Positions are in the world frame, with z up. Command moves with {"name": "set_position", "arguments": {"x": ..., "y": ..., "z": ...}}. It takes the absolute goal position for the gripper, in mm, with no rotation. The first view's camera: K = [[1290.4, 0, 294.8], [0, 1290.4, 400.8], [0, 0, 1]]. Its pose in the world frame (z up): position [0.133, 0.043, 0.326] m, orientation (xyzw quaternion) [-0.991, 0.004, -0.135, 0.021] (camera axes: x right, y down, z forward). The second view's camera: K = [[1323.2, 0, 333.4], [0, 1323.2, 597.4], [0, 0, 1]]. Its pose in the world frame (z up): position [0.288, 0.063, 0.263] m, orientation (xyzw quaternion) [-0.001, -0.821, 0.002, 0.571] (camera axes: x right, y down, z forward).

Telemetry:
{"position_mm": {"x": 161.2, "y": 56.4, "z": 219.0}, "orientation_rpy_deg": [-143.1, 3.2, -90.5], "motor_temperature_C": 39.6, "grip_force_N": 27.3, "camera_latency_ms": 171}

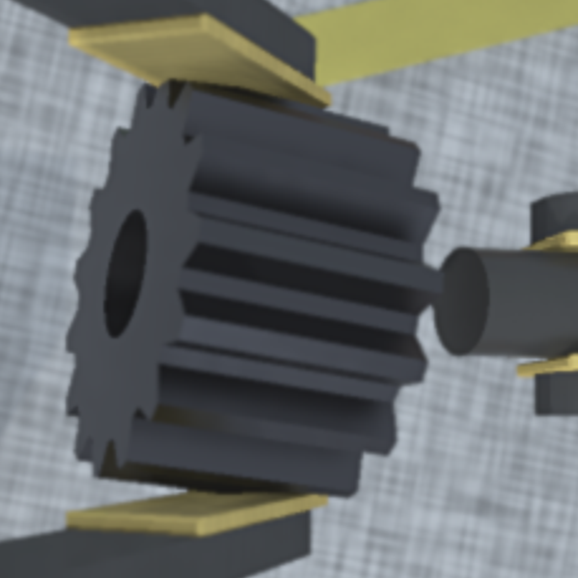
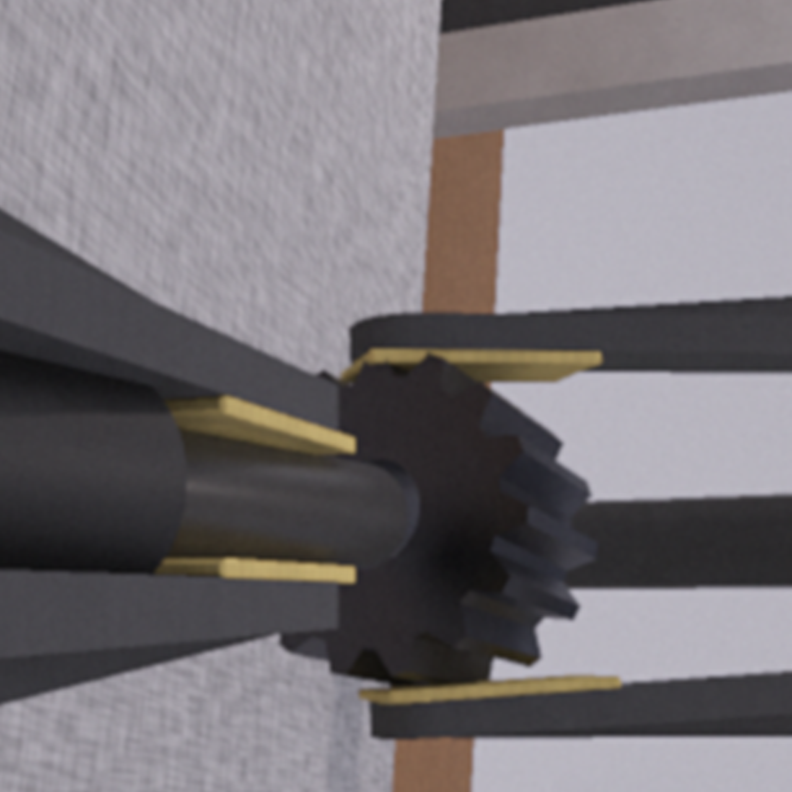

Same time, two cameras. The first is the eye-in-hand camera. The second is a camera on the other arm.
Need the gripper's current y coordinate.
56.4
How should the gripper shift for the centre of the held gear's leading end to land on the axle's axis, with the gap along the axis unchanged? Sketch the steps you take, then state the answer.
Now at {"x": 161.2, "y": 56.4, "z": 219.0}
Move by {"x": 0.5, "y": 1.2, "z": 3.6}
x: 161.2 + 0.5 = 161.7
y: 56.4 + 1.2 = 57.6
z: 219.0 + 3.6 = 222.6
Final answer: {"name": "set_position", "arguments": {"x": 161.7, "y": 57.6, "z": 222.6}}
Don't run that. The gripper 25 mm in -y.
{"name": "set_position", "arguments": {"x": 161.2, "y": 31.4, "z": 219.0}}
